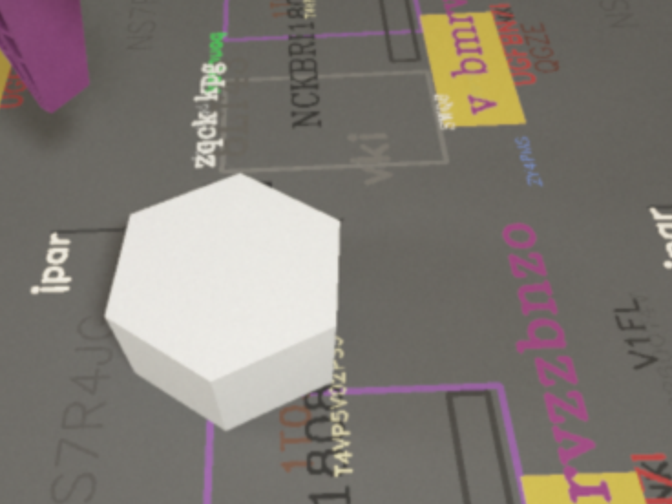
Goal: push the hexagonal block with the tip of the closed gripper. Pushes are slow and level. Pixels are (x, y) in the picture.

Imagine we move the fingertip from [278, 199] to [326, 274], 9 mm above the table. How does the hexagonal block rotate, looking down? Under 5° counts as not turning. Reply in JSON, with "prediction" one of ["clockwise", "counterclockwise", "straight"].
{"prediction": "clockwise"}
